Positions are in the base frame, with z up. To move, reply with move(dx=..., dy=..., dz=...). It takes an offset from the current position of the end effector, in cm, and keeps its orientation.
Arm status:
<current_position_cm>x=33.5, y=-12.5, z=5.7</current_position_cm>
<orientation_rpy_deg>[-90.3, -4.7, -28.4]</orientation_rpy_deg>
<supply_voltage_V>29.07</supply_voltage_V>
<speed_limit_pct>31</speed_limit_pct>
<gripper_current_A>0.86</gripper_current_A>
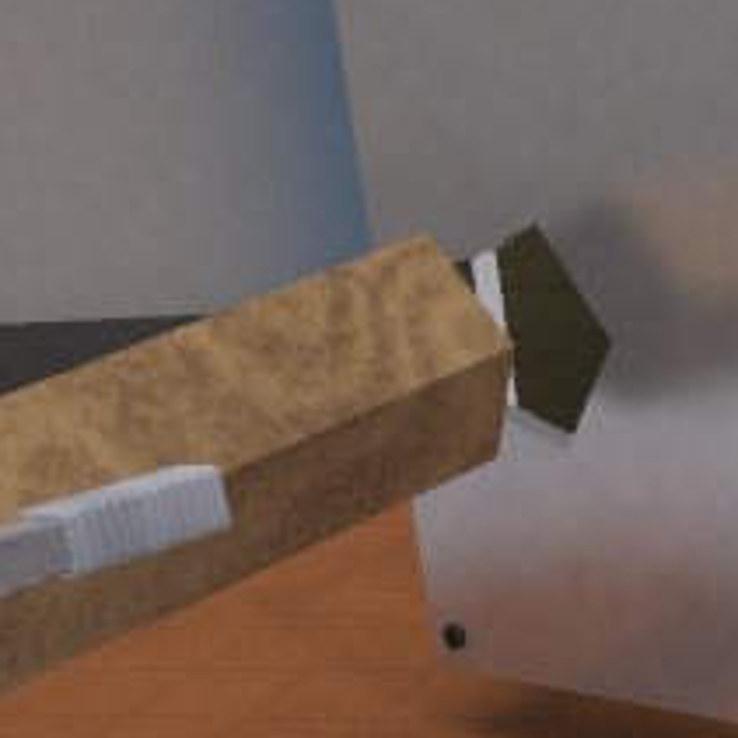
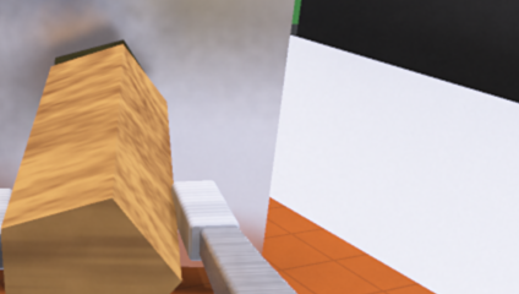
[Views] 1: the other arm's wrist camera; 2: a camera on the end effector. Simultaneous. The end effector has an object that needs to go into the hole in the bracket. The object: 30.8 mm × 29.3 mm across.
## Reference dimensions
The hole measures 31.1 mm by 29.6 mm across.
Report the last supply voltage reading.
29.07 V

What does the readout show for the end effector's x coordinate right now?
33.5 cm
